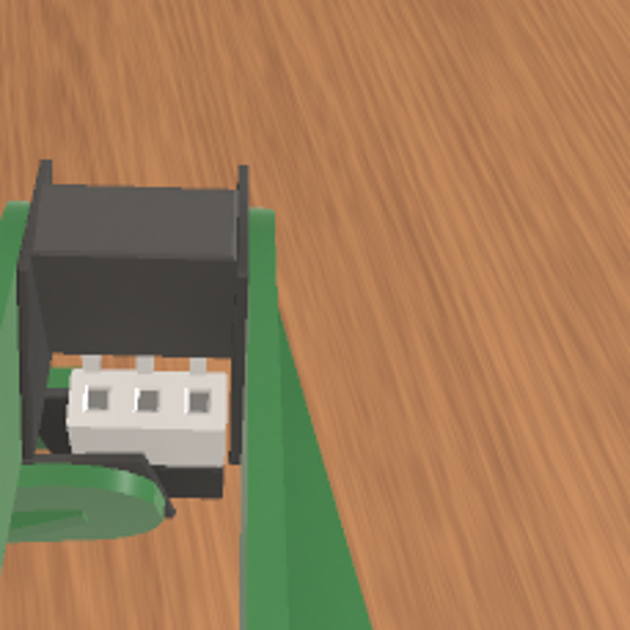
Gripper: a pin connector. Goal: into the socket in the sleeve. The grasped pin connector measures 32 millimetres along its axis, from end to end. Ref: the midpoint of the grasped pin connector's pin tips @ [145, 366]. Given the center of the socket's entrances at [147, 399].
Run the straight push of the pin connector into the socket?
Yes. It's lined up and straight, so slide it straight in.
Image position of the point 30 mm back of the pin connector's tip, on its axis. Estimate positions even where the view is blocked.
[136, 229]
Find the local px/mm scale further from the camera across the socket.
10.1
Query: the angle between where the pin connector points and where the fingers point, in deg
63 degrees
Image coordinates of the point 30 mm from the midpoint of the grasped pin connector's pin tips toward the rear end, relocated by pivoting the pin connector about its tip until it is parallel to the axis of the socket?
[136, 229]
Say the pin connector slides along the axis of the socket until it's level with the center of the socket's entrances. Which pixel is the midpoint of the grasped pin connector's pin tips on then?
[147, 399]
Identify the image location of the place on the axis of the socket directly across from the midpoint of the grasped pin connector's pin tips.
[145, 366]
